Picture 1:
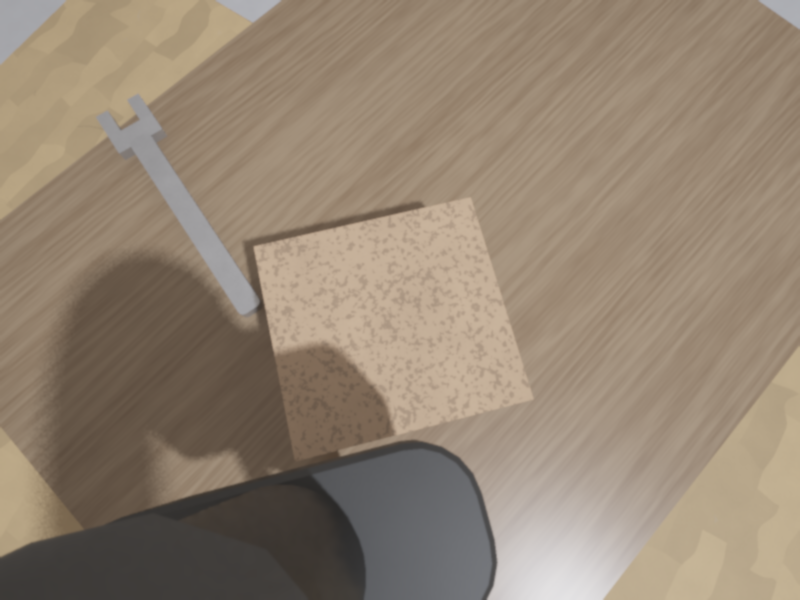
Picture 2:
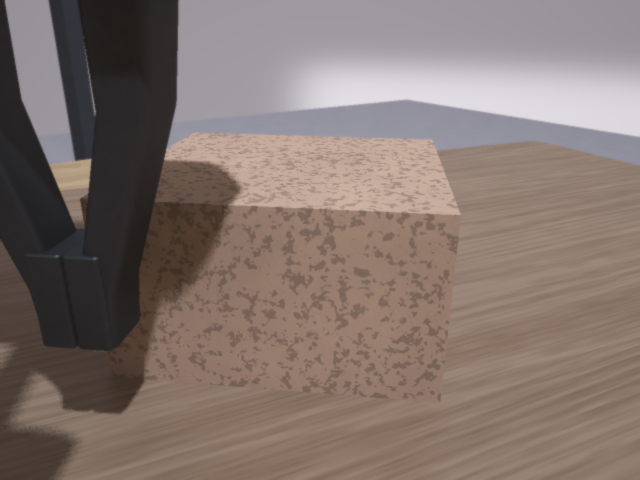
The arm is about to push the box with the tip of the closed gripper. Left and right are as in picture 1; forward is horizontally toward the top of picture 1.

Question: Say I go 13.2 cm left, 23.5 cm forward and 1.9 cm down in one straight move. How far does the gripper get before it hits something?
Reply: About 1.6 cm
